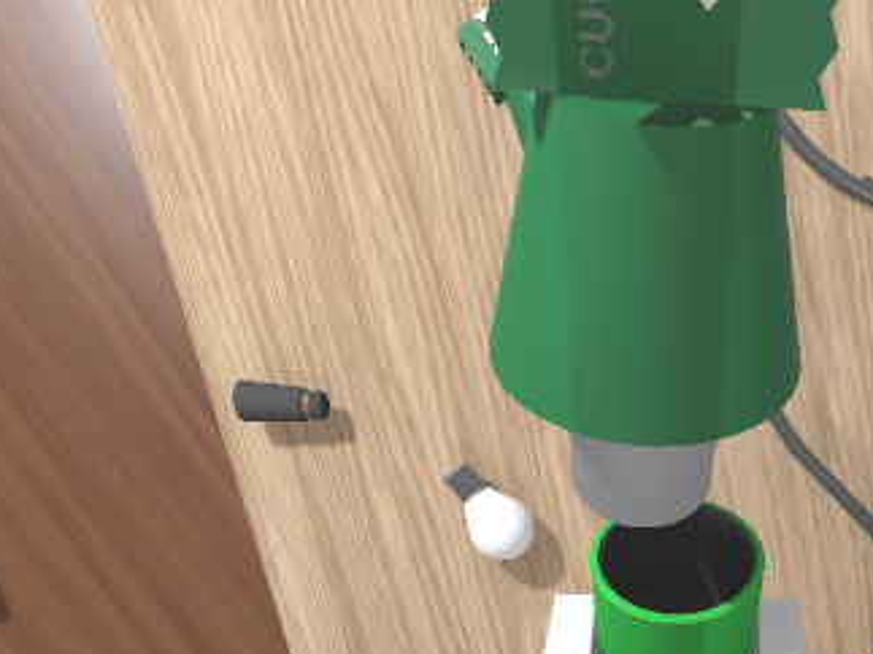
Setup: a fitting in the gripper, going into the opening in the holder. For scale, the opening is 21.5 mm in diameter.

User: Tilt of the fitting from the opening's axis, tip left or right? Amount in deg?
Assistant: Left, 4 deg
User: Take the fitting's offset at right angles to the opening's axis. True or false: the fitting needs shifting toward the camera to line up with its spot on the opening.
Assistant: True
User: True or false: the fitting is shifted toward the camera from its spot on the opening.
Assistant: False
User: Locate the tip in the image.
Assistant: (641, 481)
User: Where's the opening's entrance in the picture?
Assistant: (677, 554)
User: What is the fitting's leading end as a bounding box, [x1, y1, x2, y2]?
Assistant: [575, 440, 706, 527]
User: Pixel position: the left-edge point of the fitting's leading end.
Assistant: (575, 478)
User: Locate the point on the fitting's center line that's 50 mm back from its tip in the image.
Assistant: (661, 36)
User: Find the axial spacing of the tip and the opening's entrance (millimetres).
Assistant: 10 mm
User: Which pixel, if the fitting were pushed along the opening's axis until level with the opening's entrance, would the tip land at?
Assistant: (642, 536)
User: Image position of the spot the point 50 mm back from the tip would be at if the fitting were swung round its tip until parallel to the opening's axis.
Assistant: (626, 32)
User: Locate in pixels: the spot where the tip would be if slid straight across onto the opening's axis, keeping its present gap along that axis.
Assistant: (677, 499)
